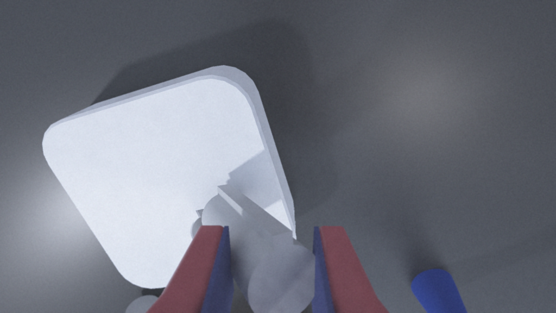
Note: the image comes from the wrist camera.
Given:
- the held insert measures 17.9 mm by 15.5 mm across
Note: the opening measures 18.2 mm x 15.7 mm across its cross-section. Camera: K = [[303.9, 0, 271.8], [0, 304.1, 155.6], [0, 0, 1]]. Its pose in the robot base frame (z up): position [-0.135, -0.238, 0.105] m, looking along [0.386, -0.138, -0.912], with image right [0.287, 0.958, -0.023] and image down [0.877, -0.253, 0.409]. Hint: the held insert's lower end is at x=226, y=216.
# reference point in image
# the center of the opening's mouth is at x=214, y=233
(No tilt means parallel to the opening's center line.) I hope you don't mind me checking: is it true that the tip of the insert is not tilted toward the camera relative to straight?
Yes

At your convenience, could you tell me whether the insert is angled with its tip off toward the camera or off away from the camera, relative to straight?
Away

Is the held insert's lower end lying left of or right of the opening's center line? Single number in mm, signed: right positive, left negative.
2.2

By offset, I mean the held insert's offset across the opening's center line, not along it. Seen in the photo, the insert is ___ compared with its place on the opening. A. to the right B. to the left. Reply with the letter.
A

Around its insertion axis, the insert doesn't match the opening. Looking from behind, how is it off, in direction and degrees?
Clockwise by 16°

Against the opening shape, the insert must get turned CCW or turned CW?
CCW

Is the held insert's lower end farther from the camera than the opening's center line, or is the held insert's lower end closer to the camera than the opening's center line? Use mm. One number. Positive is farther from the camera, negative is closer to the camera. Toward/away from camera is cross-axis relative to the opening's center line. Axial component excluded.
-12.3

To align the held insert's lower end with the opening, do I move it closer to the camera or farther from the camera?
farther
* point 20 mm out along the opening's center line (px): x=200, y=278
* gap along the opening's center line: 5.2 mm

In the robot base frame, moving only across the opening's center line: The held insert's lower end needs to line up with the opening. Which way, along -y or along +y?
-y

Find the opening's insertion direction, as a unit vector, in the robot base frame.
[0.00, 0.00, -1.00]
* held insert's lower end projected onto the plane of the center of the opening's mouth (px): x=228, y=206

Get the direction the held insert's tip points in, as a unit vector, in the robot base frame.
[0.12, -0.48, -0.87]

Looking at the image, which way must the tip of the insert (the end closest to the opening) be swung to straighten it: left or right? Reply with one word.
right
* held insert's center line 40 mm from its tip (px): x=281, y=278
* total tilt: 30°
